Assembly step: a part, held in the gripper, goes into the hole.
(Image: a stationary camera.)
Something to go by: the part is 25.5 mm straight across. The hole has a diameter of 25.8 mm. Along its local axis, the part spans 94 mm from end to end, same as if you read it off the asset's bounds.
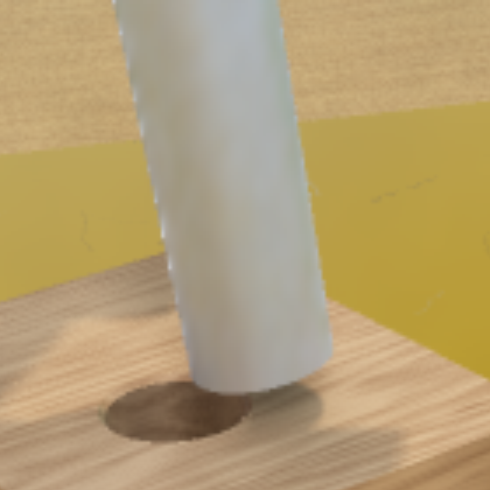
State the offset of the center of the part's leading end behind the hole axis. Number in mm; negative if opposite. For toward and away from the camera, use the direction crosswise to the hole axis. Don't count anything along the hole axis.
-1.5

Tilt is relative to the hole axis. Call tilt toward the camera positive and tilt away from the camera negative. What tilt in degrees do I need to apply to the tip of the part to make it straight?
-2°

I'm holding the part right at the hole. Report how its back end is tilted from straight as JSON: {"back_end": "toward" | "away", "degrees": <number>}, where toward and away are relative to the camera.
{"back_end": "away", "degrees": 2}

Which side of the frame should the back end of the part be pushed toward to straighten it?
Right

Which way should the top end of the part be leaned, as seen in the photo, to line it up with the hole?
Right
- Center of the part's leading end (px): [262, 361]
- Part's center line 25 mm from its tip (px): [236, 222]
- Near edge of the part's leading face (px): [264, 390]
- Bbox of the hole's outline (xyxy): [104, 375, 245, 439]
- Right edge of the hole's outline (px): [246, 402]
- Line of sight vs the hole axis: 64°
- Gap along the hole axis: 8.4 mm
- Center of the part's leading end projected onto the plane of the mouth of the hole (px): [263, 405]
